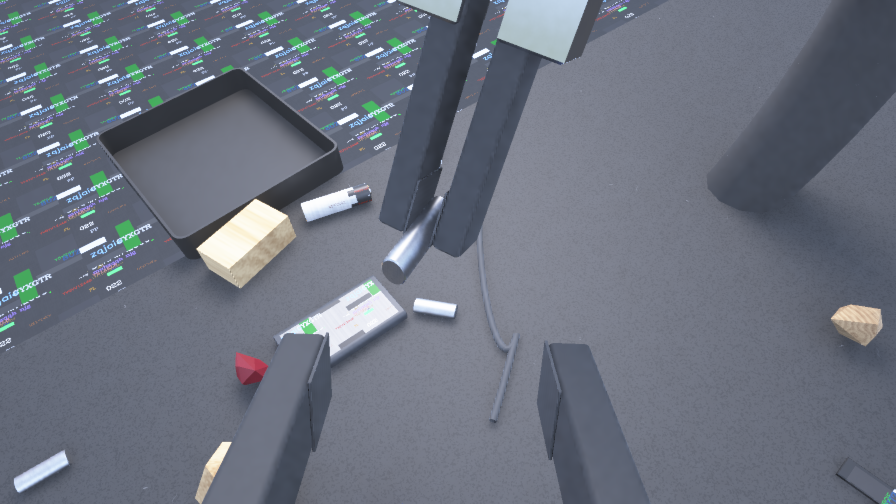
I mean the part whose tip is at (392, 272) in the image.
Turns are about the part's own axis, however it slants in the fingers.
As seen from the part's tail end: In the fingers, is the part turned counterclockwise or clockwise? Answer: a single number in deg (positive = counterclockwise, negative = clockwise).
0
